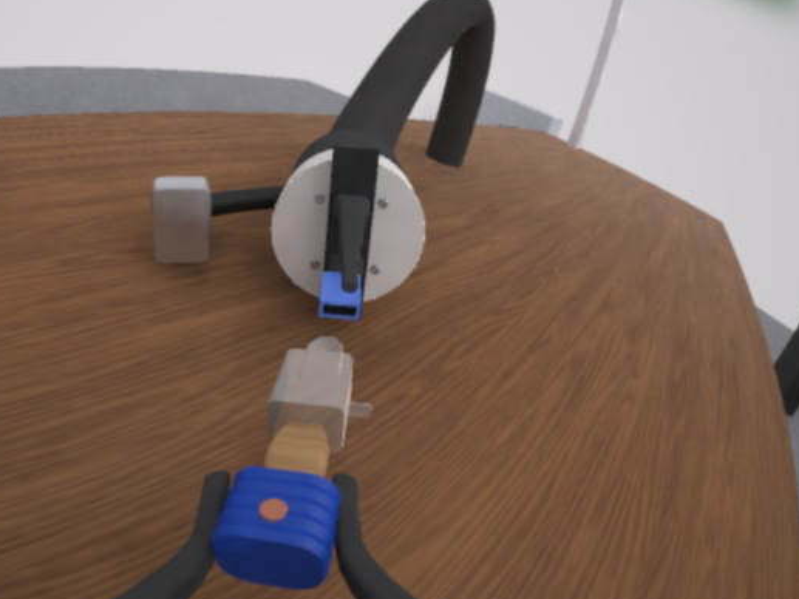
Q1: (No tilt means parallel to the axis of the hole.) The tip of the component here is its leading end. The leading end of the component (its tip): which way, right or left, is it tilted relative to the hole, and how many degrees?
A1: Right, 5°
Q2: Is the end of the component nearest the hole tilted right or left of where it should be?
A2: right
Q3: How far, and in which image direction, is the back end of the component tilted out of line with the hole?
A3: 5° to the left
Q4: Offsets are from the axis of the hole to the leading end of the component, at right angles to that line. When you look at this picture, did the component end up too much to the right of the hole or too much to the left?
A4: left
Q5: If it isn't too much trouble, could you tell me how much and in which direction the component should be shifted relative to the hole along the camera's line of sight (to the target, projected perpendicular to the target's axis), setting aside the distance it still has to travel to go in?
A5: 3.8 mm toward the camera
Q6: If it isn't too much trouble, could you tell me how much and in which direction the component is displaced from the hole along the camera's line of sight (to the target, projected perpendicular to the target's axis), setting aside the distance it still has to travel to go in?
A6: 3.8 mm away from the camera
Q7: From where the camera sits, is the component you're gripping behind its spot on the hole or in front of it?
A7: Behind
